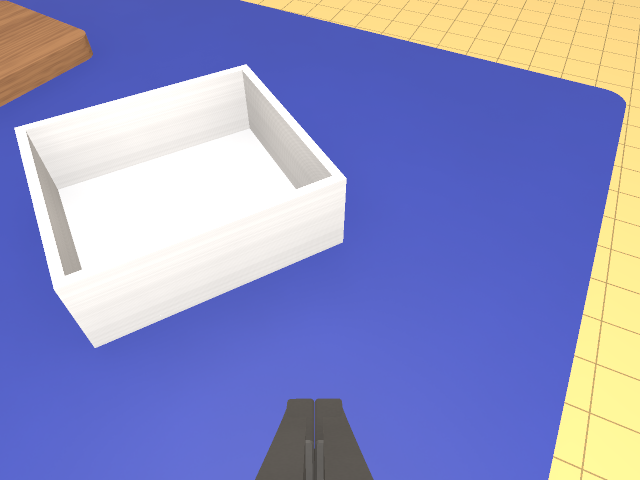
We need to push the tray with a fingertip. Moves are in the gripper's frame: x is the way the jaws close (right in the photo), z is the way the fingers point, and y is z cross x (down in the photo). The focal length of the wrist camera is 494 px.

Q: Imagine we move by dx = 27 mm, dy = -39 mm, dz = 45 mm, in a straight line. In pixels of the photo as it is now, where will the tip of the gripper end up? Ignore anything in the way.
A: (386, 269)

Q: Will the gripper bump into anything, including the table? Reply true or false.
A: false

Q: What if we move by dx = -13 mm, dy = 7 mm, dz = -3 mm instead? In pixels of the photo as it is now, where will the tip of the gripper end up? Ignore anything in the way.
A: (271, 457)

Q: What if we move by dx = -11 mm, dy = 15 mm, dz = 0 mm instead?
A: (279, 478)
